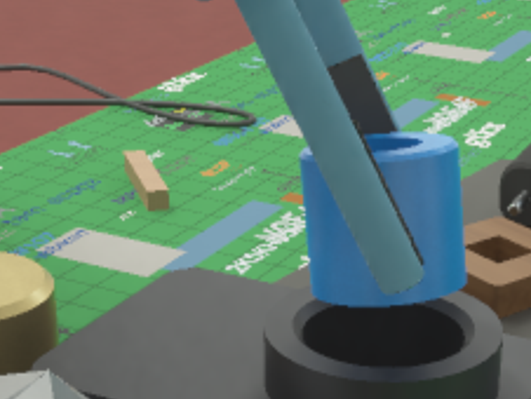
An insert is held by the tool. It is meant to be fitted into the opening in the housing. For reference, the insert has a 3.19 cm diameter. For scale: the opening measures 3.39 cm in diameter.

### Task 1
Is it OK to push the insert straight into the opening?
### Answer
No. Tilt the insert's tail end 6 deg right and 10 deg closer to the camera, pivoting on its leading end. Move the insert 0.7 mm left and 0.8 mm closer to the camera. Then slide it straight in.
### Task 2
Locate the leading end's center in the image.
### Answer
(389, 285)
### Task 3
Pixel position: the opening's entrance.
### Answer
(383, 325)
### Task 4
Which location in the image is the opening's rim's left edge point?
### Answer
(302, 322)
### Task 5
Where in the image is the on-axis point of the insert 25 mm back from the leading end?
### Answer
(379, 164)
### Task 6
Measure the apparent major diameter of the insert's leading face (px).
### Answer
155 px
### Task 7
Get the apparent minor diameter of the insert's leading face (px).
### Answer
39 px
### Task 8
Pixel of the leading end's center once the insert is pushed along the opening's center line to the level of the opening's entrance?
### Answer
(387, 323)
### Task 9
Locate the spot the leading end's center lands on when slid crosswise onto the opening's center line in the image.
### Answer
(385, 286)
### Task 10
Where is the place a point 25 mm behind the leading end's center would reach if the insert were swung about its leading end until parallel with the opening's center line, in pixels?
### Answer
(393, 169)
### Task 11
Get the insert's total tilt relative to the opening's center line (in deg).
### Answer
12 deg
